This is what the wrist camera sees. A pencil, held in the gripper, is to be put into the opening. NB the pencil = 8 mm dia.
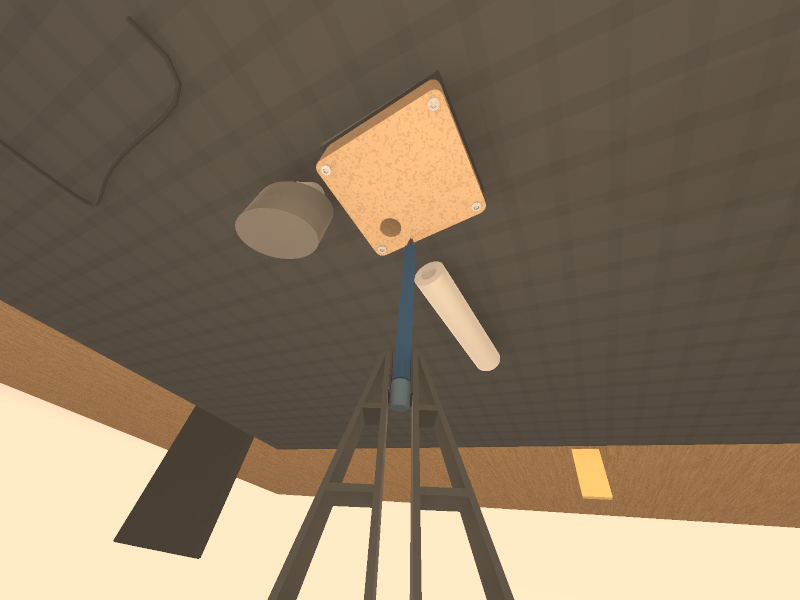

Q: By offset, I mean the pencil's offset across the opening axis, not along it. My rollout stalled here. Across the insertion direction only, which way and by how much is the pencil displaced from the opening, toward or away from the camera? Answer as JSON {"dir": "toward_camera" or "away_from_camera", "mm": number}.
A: {"dir": "away_from_camera", "mm": 5.2}
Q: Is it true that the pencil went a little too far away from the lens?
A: Yes
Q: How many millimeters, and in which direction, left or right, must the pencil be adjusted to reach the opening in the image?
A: 13.7 mm, left
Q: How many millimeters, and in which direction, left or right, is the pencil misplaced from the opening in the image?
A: 13.7 mm, right
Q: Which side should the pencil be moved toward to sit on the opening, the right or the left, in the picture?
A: left
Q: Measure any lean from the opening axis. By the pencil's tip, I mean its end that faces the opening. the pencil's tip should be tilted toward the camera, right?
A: no
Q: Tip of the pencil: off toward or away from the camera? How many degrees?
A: Toward, 2°
